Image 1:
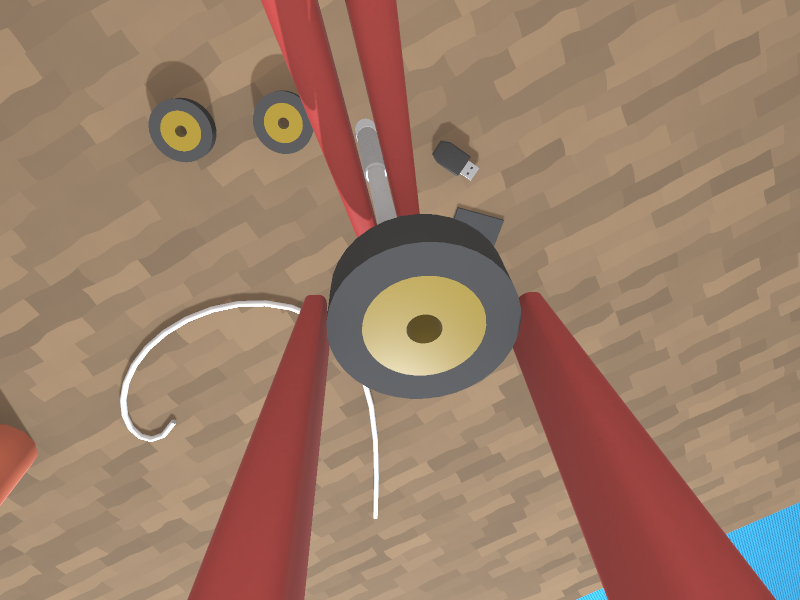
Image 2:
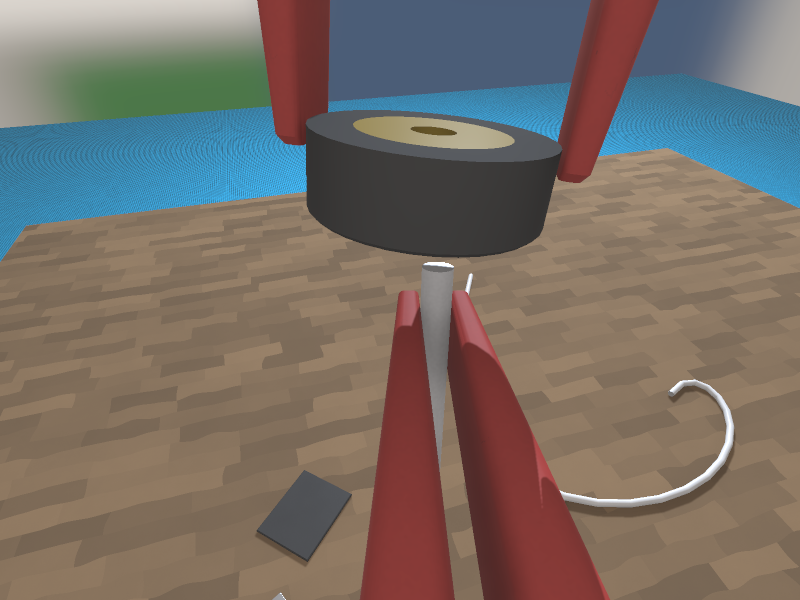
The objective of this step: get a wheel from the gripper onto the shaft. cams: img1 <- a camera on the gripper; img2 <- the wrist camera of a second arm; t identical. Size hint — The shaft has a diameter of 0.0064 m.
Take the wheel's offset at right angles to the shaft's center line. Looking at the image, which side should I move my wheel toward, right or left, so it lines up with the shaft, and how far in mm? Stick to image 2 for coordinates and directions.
Right, 3.1 mm

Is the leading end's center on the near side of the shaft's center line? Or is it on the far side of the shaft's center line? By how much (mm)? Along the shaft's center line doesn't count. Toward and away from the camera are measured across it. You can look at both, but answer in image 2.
near side, 3.1 mm

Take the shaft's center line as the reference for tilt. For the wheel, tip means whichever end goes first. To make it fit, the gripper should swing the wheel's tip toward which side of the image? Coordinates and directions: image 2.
Right

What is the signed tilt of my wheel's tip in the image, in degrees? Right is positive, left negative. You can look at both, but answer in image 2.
-4°

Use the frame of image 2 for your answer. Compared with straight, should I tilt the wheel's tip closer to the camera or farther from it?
Closer to the camera.
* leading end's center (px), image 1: (418, 293)
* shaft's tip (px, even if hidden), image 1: (400, 277)
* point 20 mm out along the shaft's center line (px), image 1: (412, 327)
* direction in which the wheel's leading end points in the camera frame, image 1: [-0.06, -0.56, 0.83]
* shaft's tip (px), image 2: (437, 266)
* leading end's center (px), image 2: (424, 211)
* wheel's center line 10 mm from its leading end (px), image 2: (430, 156)
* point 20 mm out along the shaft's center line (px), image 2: (443, 164)
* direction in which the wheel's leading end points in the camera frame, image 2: [-0.09, 0.87, 0.49]
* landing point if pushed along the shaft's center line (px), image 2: (421, 271)
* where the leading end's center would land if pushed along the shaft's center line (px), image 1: (411, 266)

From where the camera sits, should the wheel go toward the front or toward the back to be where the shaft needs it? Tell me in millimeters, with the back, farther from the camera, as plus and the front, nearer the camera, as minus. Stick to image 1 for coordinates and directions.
+2.7 mm

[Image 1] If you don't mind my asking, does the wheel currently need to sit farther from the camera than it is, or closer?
farther
